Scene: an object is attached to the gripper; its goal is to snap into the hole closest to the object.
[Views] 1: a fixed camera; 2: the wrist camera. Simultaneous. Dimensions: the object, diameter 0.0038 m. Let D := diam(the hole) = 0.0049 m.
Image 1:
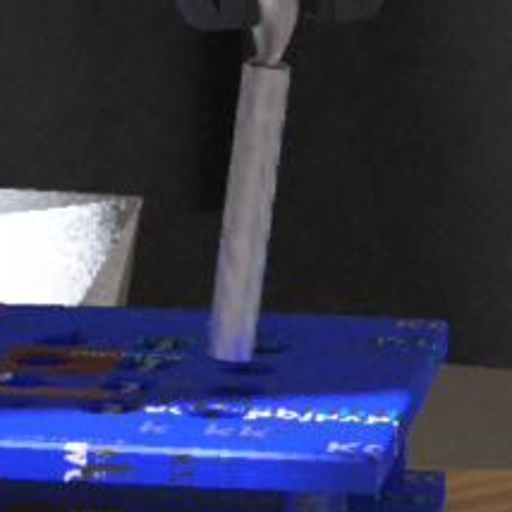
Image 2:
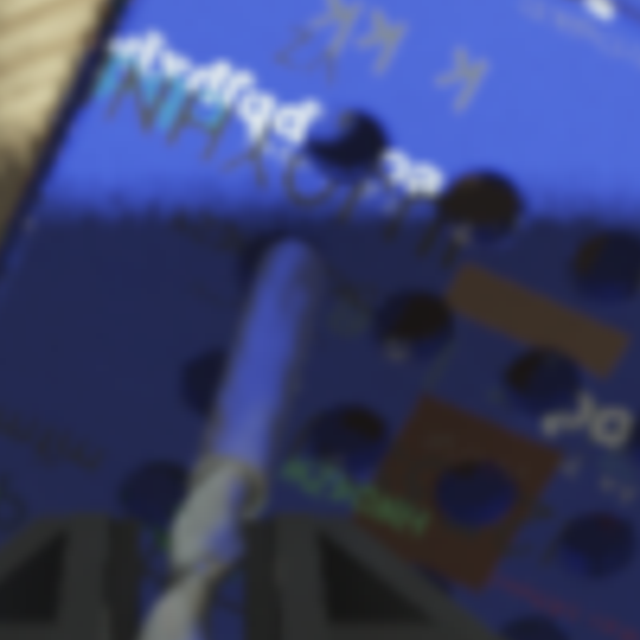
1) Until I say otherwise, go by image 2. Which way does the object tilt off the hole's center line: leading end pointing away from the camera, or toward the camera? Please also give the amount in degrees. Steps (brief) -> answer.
If it were straight, the object would be seen about 27° from end-on
It's seen about 28° from end-on
Its tail end leans 28 - 27 = 1° away from the camera, so its leading end points toward the camera
=> 1° toward

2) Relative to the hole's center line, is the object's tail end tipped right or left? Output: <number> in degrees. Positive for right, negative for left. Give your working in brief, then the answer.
Leading end at [293, 268]
30 mm back along its center line: [209, 553]
If it were straight, that would be at [286, 556]
The difference has a component of 77.5 px left
At about 21.43 px/mm, that's 77.5 / 21.43 = 3.6 mm
Its tail end leans asin(3.6 / 30) = 7° that way, so its leading end points right
=> -7

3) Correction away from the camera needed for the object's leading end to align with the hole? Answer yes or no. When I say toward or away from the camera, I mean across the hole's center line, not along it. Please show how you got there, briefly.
Image 2: leading end at [293, 268], hole at [281, 271]
Image 1: leading end at [228, 361], hole at [231, 389]
Let g be the gap along the axis, d the offset away from image 2's camera, and s the offset to the right in image 2
s ≈ 0.7 mm
In image 2 it looks -0.2 mm out along the axis: 0.45 g + 0.89 d = -0.2
In image 1 it looks 2.2 mm out along the axis: 0.98 g + 0.2 d - 0.06 s = 2.2
Solving: g = 2.6 mm, d = -1.5 mm
=> Yes
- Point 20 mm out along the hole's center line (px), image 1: [234, 146]
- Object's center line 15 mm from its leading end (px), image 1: [252, 178]
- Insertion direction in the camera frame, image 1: [-0.01, 0.99, 0.11]
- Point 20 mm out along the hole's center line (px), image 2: [275, 446]
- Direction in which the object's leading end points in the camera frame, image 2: [0.17, -0.57, 0.80]
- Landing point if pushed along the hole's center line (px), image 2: [294, 247]
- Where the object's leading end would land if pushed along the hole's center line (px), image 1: [228, 393]

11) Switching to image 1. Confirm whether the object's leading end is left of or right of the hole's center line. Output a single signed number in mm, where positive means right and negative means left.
-0.2

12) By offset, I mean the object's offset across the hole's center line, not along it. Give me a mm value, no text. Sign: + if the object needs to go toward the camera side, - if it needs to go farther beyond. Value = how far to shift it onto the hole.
-1.7

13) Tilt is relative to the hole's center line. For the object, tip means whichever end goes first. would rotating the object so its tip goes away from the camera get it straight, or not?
yes

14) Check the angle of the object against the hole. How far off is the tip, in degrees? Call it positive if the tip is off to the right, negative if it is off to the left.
-7°

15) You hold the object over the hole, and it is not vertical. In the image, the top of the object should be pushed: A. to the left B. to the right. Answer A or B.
A
